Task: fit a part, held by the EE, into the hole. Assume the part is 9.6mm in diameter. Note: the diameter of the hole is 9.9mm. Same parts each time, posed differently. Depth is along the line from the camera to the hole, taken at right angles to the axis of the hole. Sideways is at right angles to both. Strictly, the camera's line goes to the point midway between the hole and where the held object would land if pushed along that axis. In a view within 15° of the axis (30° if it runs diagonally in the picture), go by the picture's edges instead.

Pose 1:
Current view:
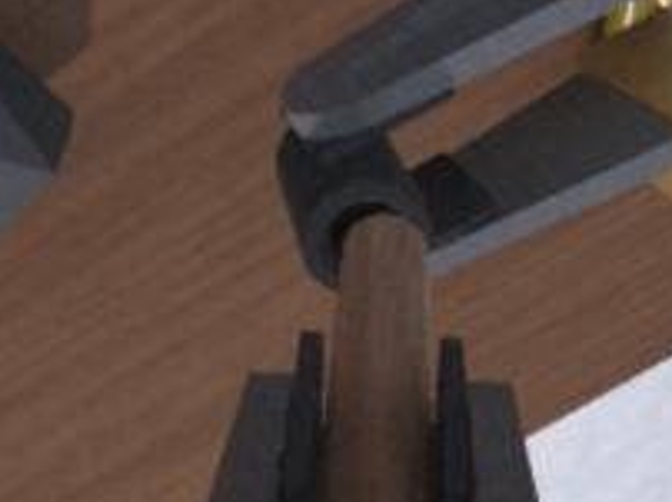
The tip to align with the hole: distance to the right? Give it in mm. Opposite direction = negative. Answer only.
-1
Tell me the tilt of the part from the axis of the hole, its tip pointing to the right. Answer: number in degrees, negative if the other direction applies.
12

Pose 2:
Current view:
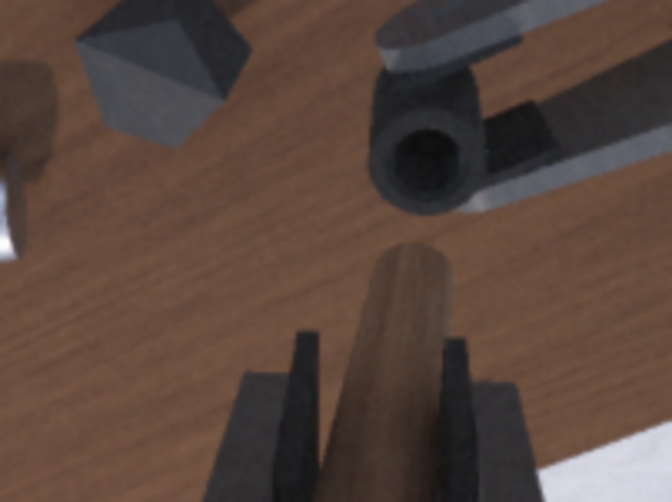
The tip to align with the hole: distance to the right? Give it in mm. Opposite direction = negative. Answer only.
2
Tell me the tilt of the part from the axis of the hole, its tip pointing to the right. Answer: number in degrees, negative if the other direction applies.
4

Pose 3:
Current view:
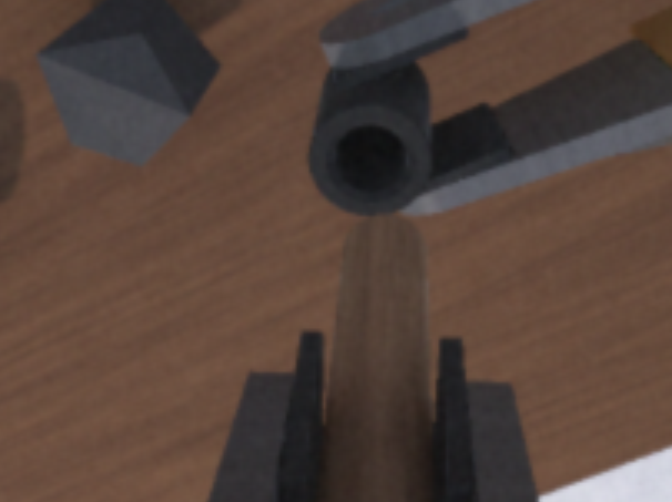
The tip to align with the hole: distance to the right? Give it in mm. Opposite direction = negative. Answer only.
-3
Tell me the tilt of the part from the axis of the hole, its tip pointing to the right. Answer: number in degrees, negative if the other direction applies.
0

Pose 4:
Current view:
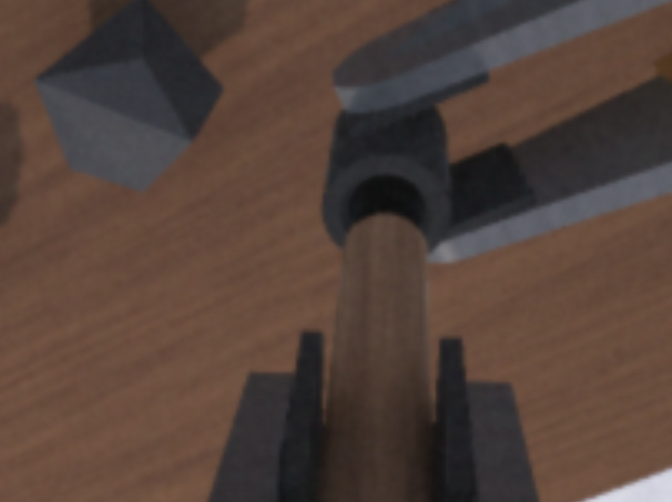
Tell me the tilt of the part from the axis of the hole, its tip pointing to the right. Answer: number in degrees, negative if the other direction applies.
0

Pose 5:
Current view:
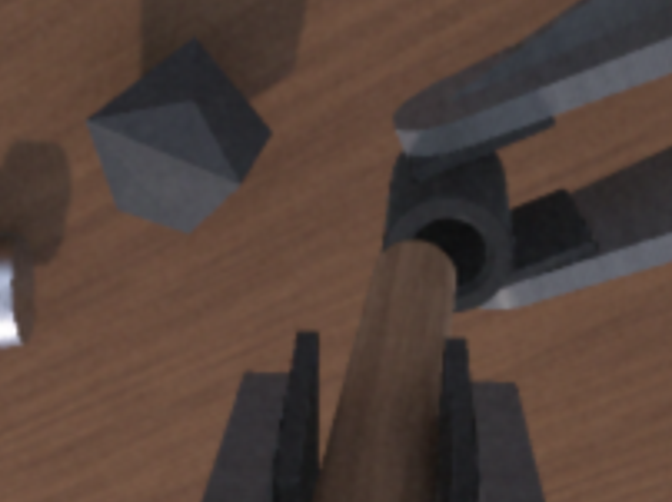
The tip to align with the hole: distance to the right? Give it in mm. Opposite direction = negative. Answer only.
4
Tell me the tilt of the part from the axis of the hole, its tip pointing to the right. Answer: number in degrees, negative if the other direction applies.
3

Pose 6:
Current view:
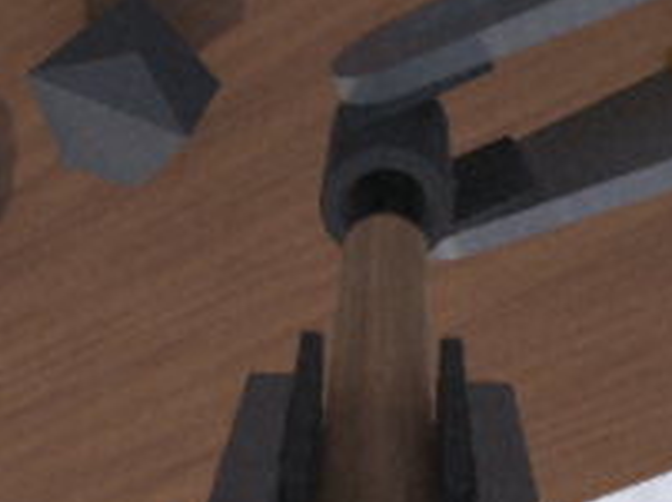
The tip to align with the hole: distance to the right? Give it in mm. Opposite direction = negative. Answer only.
0
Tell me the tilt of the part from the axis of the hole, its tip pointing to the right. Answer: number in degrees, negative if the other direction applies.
0

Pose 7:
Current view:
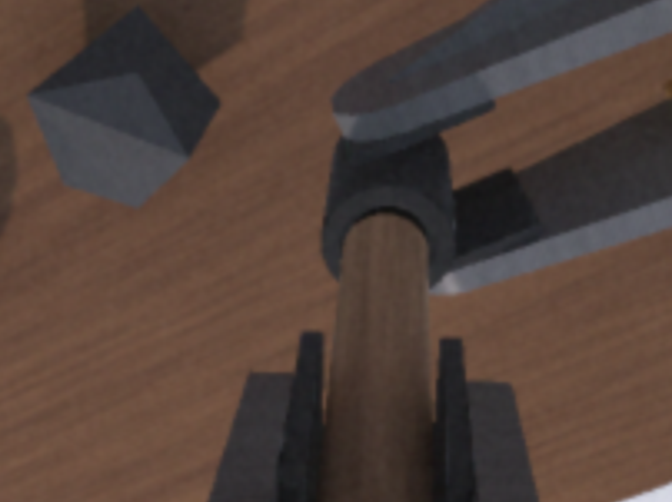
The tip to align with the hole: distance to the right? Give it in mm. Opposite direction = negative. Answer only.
0
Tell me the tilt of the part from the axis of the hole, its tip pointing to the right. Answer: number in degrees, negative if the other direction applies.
0

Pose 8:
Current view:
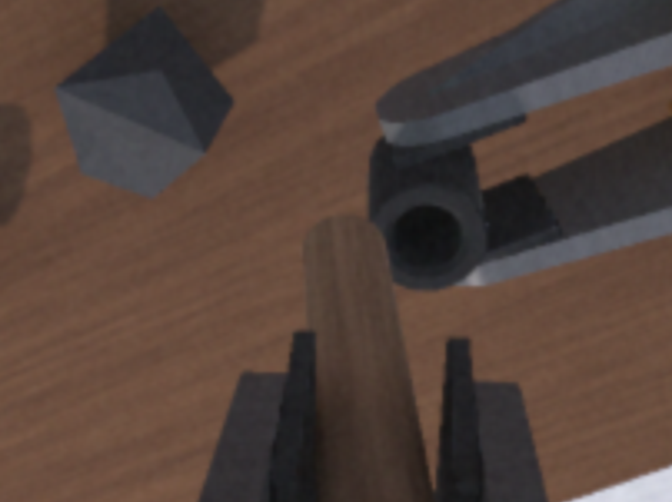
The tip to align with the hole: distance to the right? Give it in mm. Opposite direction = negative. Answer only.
10
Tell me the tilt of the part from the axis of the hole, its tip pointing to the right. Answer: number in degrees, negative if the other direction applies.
-5
